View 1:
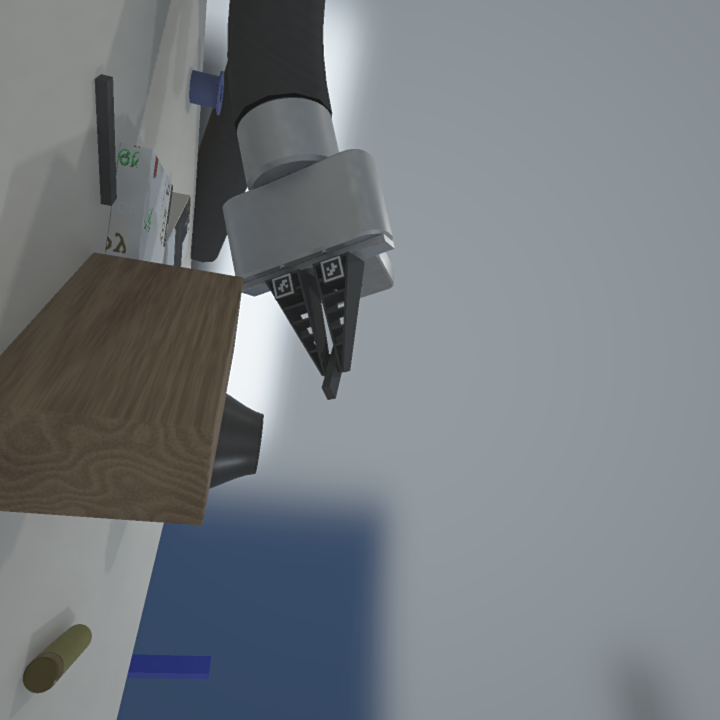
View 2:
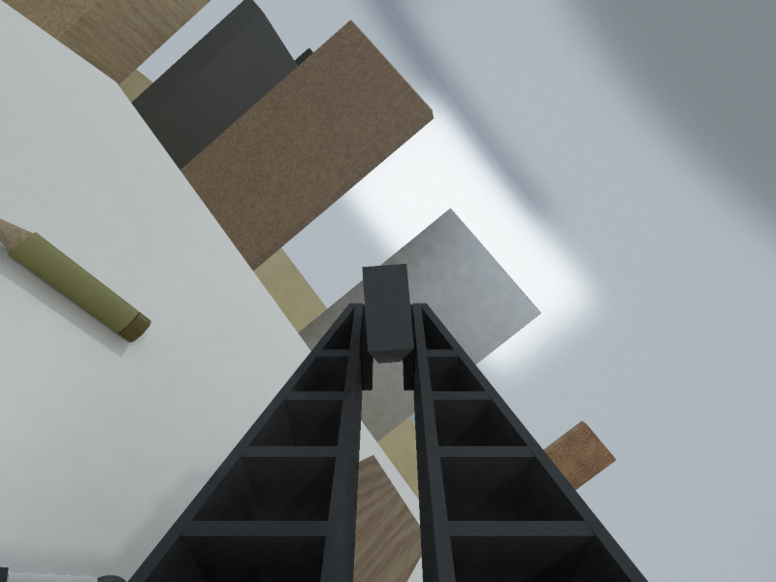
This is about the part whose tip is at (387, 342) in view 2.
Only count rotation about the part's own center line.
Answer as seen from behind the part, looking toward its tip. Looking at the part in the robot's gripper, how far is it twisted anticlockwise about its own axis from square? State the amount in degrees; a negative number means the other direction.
4.4
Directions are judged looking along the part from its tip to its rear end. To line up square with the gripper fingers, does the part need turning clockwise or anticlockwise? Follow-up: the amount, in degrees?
4.4 deg anticlockwise
